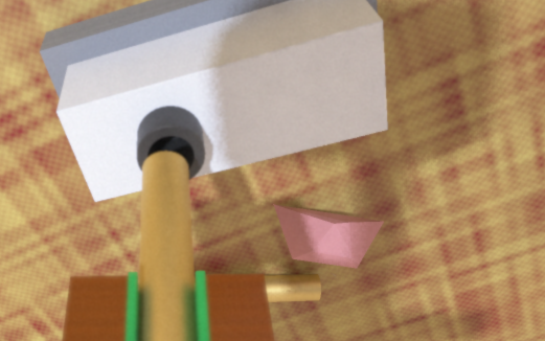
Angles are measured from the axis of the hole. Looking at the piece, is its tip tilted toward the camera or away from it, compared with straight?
toward

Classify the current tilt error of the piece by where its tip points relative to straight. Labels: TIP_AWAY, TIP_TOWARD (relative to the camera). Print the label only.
TIP_TOWARD

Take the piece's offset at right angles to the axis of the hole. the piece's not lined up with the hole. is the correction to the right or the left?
to the right

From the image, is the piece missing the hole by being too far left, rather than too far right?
Yes

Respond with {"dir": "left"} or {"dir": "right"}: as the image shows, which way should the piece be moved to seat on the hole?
{"dir": "right"}

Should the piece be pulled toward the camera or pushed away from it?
pushed

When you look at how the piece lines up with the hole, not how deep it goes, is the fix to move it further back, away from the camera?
Yes

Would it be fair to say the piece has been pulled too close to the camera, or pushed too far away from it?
pulled
